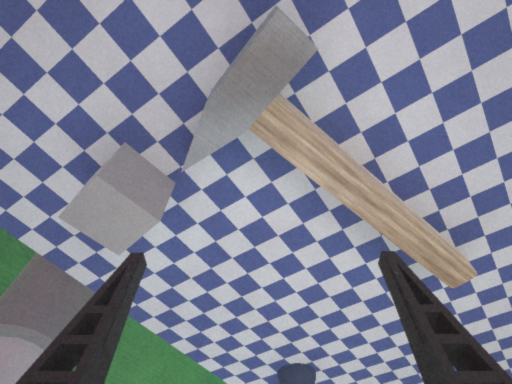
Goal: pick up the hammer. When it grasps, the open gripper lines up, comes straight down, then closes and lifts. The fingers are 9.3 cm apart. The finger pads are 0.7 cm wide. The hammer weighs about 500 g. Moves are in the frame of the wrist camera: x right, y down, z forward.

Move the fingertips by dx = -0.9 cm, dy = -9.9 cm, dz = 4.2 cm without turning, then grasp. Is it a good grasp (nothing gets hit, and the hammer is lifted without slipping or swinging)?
No
